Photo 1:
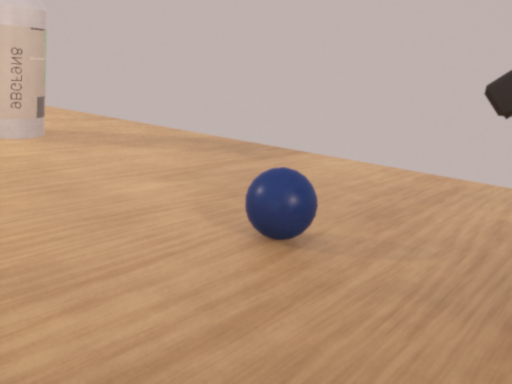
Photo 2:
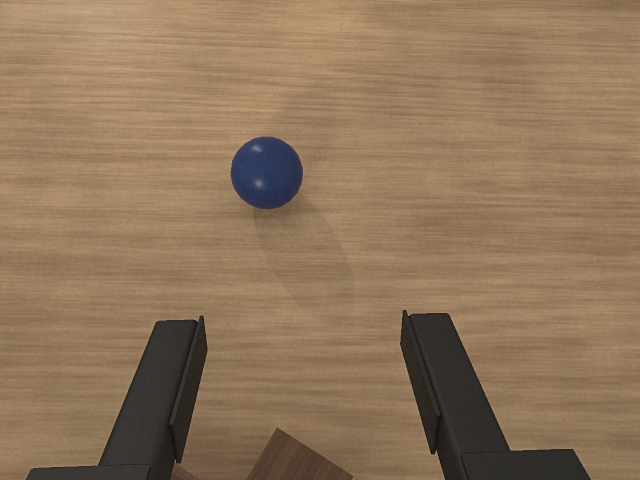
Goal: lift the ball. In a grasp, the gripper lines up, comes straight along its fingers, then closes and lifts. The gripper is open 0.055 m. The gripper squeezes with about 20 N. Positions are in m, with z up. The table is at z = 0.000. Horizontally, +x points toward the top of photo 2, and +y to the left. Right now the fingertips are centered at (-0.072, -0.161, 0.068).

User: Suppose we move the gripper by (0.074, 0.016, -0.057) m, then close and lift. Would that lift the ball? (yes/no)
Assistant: yes

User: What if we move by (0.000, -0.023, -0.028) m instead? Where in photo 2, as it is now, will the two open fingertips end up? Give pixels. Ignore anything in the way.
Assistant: (289, 352) and (455, 347)

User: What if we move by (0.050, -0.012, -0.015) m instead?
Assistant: (262, 197) and (420, 194)

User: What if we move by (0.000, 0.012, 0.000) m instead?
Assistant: (162, 332) and (358, 327)

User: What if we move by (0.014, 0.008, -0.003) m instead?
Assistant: (183, 287) and (369, 283)

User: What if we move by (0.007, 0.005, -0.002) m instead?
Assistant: (192, 311) and (381, 306)

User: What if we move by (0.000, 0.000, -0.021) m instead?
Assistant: (217, 348) and (390, 343)

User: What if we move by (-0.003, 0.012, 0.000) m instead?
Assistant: (163, 343) and (361, 338)
